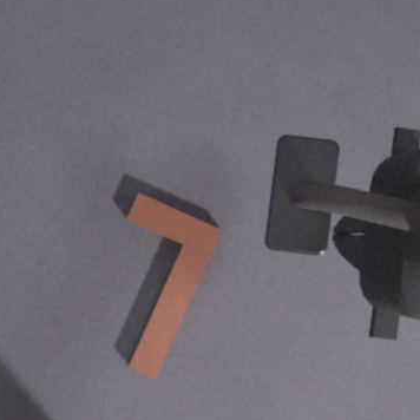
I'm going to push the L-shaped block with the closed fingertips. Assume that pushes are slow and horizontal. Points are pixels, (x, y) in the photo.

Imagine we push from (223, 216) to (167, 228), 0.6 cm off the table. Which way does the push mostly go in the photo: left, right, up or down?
left

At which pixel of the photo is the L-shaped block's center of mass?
(171, 276)

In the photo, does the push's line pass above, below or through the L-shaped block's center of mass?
Above it

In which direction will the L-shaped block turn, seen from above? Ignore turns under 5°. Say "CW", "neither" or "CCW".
CCW
